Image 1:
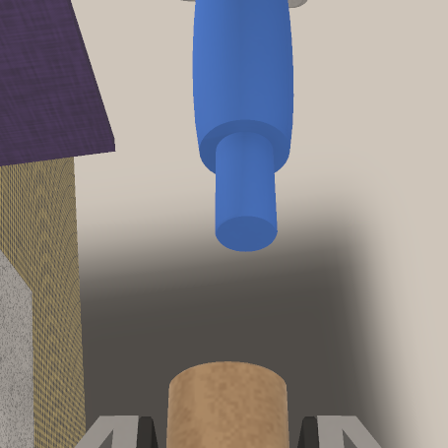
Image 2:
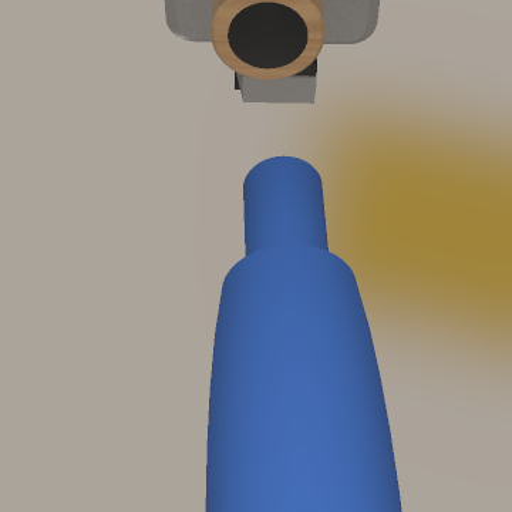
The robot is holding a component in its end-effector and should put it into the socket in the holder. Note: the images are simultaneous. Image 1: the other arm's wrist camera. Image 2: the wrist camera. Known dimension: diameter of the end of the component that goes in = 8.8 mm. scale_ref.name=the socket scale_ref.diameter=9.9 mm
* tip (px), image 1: [246, 234]
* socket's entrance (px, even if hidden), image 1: [227, 386]
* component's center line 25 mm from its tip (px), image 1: [243, 109]
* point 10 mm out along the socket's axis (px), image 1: [227, 312]
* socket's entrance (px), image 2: [267, 36]
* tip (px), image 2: [282, 184]
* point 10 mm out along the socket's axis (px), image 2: [268, 88]
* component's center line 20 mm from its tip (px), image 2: [291, 322]
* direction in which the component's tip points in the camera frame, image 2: [-0.05, -0.77, 0.63]
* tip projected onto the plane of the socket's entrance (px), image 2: [280, 53]
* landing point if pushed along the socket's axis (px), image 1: [249, 391]
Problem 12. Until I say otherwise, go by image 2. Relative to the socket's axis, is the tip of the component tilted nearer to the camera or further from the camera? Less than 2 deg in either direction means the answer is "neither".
neither
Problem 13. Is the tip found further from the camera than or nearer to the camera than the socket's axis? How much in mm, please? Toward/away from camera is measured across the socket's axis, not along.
2.6 mm further
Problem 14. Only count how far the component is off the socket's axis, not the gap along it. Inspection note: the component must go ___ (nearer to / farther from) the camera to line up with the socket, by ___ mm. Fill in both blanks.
Nearer to, 2.6 mm
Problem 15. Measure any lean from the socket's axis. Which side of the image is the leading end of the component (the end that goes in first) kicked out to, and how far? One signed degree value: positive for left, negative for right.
2°
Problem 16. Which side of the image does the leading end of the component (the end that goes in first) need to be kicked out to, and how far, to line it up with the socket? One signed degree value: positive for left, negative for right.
-2°
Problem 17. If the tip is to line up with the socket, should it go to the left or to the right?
left
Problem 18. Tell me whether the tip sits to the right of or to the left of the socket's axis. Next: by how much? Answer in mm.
1.5 mm right
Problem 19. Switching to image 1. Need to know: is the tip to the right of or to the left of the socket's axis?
right
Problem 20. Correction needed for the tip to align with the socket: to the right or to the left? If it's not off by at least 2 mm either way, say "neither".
left
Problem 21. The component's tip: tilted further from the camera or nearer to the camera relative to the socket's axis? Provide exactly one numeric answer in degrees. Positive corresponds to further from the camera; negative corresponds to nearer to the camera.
-2
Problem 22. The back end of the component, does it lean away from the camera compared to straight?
Yes
